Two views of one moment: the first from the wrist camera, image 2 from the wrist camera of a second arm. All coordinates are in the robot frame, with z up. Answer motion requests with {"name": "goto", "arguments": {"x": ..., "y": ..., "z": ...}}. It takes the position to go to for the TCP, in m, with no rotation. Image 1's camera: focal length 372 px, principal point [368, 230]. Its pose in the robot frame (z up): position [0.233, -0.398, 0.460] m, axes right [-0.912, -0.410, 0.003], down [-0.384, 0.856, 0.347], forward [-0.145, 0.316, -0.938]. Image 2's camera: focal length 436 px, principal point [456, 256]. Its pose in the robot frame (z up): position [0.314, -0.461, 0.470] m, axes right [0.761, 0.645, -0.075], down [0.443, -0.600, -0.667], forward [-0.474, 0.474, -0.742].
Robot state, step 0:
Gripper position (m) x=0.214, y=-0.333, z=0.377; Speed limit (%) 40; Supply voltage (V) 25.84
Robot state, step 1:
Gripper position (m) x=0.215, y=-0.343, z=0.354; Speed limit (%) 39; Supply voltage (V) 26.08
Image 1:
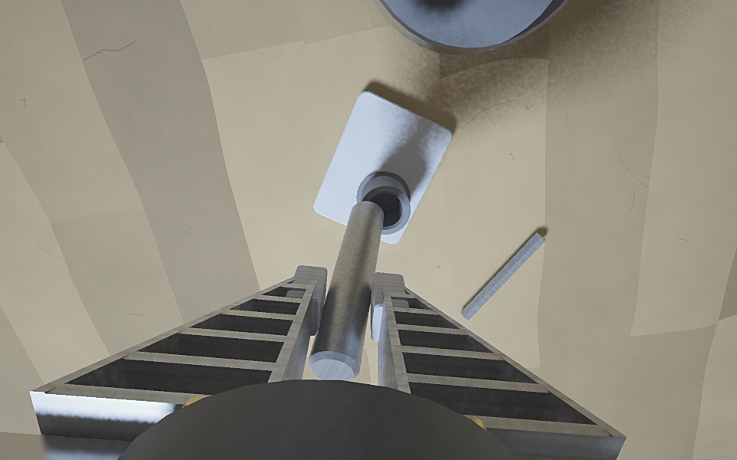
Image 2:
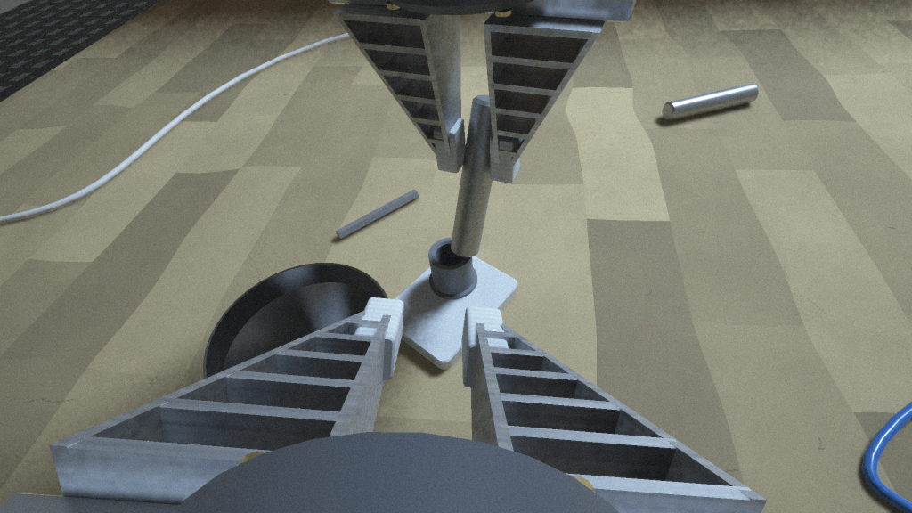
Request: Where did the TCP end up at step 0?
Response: x=0.214, y=-0.333, z=0.377
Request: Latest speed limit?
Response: 39%
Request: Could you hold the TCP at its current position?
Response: {"name": "goto", "arguments": {"x": 0.215, "y": -0.343, "z": 0.354}}
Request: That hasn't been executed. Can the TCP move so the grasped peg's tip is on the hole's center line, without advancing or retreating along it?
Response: {"name": "goto", "arguments": {"x": 0.208, "y": -0.346, "z": 0.354}}
